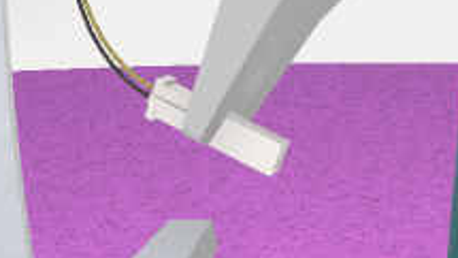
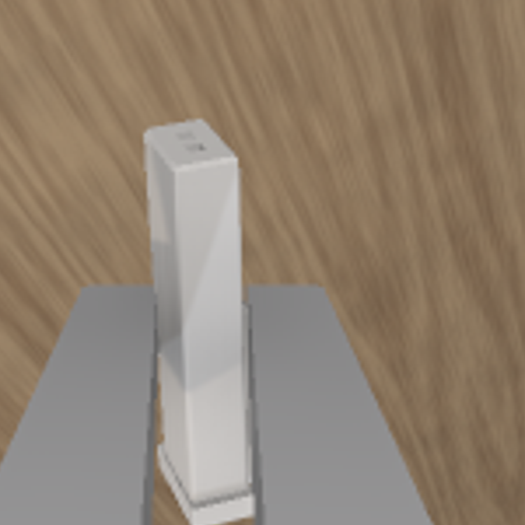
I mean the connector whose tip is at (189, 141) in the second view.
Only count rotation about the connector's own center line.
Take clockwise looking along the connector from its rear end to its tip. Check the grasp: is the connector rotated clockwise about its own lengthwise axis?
yes

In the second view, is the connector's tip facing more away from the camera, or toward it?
toward

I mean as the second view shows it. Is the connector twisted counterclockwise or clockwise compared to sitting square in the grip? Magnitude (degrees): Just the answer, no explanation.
counterclockwise, 18.9 deg
